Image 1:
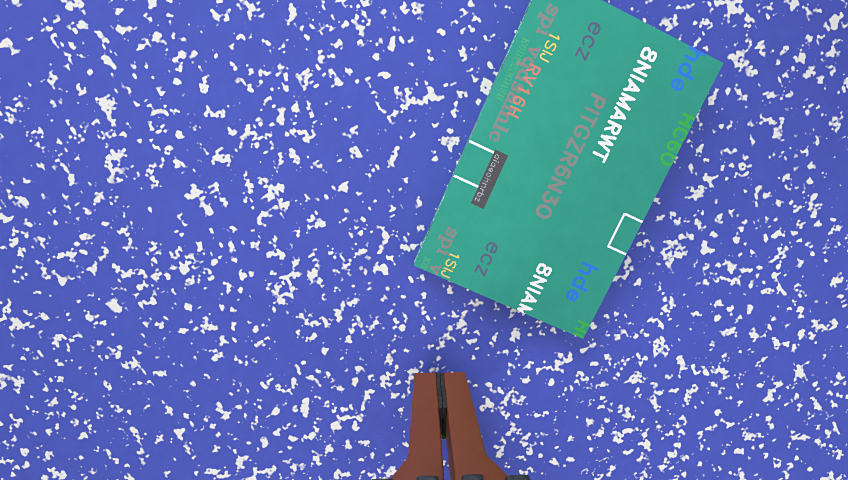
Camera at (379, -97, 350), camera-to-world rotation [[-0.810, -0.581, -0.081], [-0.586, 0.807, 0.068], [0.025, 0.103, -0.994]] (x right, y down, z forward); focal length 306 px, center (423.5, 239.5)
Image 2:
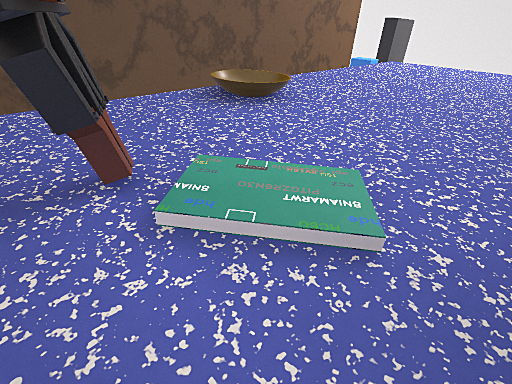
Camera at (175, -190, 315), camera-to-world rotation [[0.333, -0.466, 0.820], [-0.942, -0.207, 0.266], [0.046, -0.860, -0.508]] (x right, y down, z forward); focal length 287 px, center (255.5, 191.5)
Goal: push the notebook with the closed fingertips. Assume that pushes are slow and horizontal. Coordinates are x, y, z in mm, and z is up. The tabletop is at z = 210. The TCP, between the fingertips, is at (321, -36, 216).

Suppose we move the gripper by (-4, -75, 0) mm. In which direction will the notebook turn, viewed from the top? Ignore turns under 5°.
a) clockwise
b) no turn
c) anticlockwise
c
